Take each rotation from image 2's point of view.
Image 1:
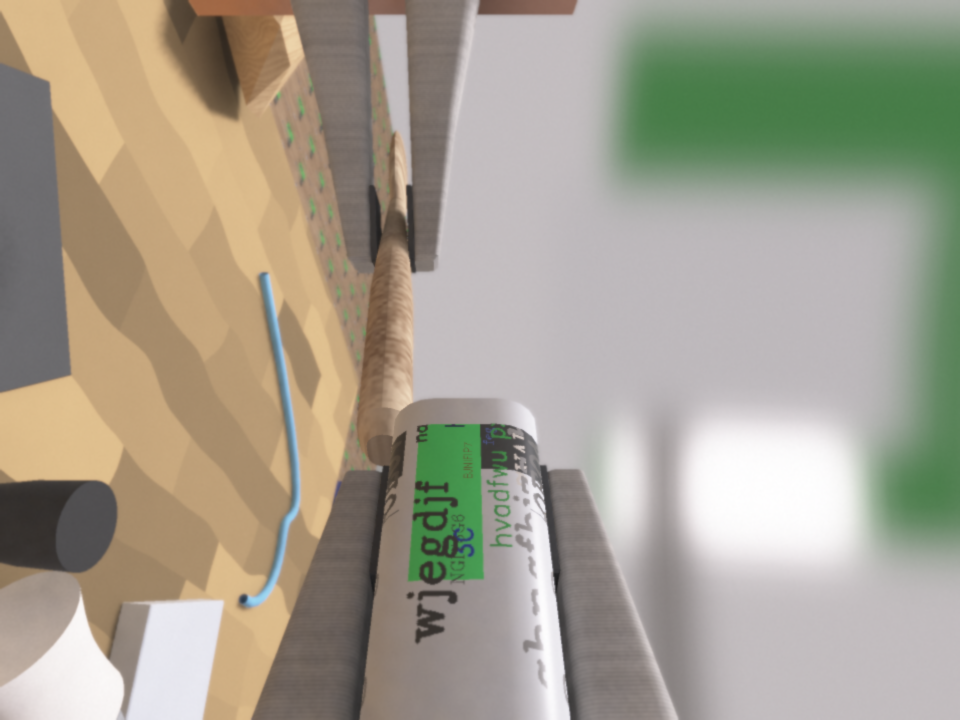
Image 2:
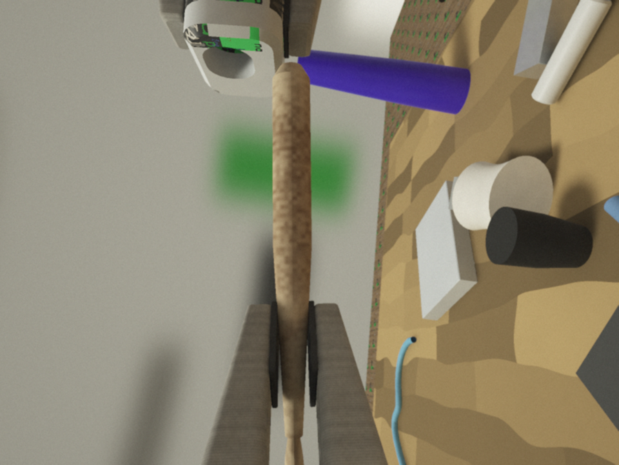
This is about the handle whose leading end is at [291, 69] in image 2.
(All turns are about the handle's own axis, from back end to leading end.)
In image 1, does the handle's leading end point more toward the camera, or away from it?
Toward
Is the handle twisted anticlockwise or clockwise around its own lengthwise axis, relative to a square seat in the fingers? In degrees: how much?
0°
